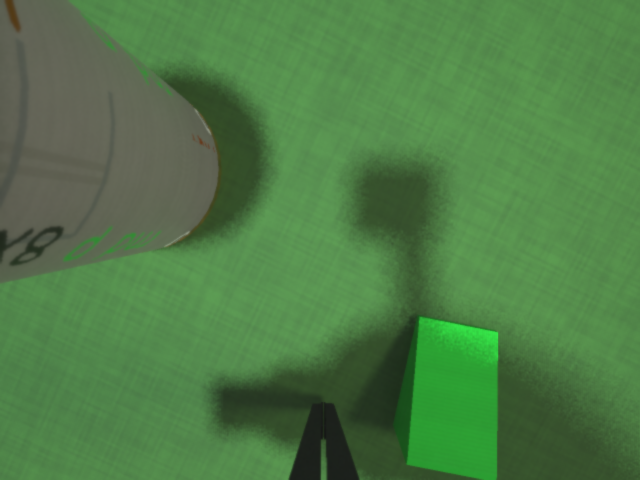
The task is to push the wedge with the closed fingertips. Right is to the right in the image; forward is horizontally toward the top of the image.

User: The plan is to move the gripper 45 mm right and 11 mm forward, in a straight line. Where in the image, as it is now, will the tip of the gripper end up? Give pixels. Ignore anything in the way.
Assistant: (435, 382)

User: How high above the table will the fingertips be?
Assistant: 4 mm

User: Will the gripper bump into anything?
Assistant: Yes
